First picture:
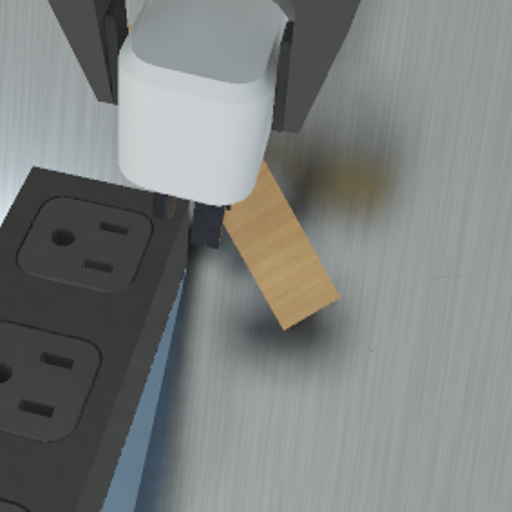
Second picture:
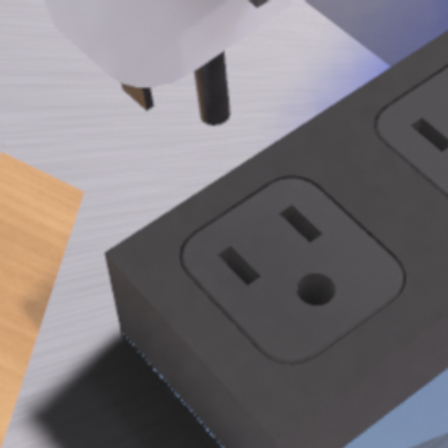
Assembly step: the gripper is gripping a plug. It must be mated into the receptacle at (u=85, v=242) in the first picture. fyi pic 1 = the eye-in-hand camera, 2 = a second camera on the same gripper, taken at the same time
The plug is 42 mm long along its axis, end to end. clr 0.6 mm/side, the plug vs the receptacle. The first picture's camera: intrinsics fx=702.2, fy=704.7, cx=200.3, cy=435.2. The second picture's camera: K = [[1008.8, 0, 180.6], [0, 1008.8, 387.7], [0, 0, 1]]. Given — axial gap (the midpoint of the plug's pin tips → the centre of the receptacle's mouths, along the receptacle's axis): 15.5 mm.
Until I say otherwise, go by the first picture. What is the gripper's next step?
Tilt the plug's tail end 3° left, pivoting on its tip. Shift the plug 24.1 mm left and 9.4 mm away from the camera. Then guide it straight in.

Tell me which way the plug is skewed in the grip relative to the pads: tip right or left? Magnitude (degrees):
5° left
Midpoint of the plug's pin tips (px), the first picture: [188, 220]
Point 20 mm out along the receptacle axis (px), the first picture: [77, 176]
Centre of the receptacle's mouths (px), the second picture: [291, 265]
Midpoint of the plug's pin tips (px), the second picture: [191, 95]
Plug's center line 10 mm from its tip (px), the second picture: [183, 45]
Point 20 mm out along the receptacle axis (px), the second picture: [297, 182]
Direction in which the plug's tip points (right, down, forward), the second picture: [0.11, 0.47, 0.88]
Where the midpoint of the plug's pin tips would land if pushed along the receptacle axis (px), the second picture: [195, 162]
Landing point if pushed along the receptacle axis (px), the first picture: [186, 268]
